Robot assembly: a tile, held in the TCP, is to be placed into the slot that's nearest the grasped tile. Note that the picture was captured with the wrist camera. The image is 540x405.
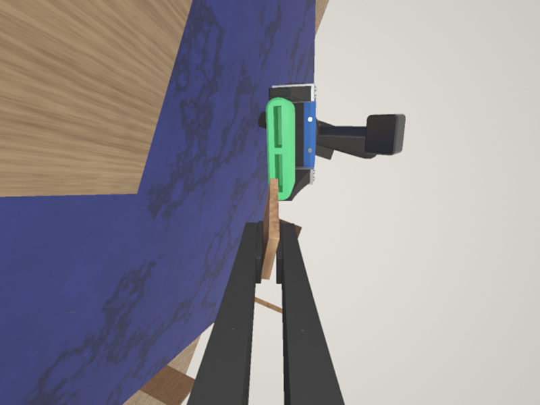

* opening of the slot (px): (278, 173)
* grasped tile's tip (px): (270, 197)
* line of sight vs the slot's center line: 14°
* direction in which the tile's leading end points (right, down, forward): [0.01, -0.56, 0.83]
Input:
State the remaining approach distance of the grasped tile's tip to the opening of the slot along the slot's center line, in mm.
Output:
Unclear when looking along the axis: roughly 21 to 41 mm. A side view would settle it.
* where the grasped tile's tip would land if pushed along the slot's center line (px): (277, 184)
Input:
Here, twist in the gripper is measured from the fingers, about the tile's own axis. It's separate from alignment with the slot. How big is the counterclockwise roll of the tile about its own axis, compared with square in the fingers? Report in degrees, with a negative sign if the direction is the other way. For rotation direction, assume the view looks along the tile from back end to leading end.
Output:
-8
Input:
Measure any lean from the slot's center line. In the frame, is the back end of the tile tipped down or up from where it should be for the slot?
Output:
down
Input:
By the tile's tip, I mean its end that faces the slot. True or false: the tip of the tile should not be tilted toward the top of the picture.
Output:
True
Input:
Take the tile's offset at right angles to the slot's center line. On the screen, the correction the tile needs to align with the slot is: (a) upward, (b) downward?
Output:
(a) upward
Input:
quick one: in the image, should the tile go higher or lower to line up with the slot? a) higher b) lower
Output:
a
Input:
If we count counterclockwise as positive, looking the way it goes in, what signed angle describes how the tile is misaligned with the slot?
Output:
-13°
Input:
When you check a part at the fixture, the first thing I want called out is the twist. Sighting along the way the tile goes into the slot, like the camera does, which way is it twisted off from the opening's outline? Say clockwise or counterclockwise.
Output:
clockwise
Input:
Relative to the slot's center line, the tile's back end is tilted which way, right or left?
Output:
right
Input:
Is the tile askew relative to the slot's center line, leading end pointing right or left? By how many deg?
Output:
left, 9°
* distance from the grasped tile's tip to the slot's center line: 7.6 mm
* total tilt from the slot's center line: 19°
